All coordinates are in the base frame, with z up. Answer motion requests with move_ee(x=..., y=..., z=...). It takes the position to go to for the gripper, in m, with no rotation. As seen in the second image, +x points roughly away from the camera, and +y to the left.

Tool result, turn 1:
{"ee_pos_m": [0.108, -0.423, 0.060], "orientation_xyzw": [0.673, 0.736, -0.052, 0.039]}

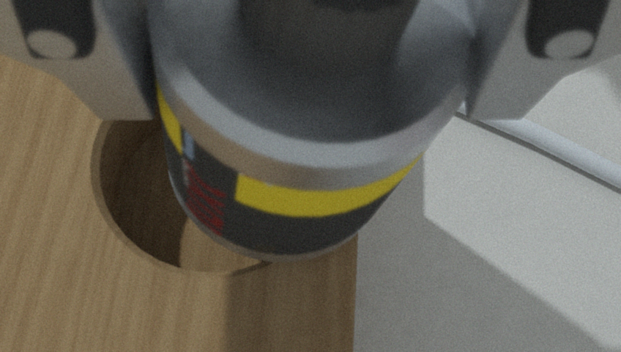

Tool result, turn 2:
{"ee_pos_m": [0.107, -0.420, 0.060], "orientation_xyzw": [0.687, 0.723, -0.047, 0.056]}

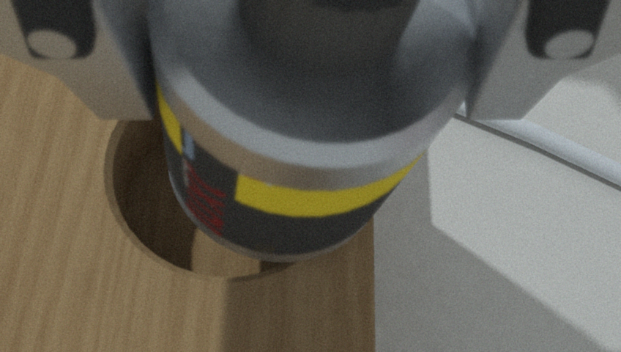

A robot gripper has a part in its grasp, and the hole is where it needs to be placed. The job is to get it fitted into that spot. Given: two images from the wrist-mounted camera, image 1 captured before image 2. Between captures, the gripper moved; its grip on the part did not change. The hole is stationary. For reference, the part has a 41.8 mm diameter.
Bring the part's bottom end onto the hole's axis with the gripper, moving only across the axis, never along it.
move_ee(x=0.105, y=-0.411, z=0.060)
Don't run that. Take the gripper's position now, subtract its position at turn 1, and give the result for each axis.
[-0.001, 0.003, 0.000]
